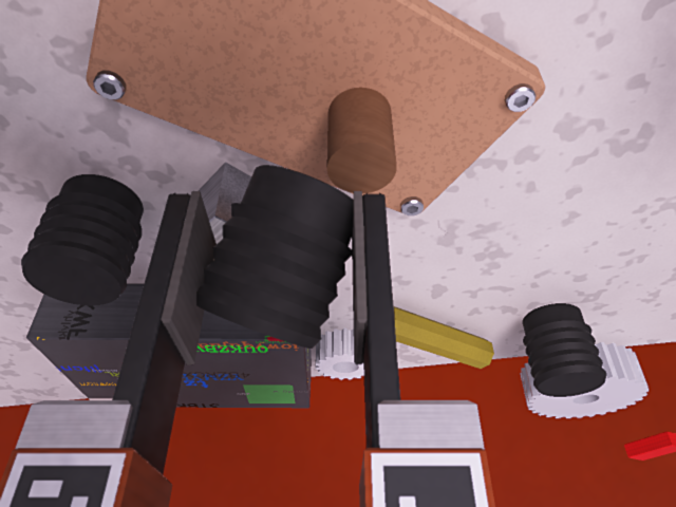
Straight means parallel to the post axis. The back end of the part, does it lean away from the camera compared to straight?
Yes
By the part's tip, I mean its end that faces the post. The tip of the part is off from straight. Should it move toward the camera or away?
away
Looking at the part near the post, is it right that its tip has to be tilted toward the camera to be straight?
No
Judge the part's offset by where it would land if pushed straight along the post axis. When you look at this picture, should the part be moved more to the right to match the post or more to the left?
right
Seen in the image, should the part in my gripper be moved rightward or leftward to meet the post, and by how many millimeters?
Rightward, 11.8 mm
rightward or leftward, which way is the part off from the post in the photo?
leftward
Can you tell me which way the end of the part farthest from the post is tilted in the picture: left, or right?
Left
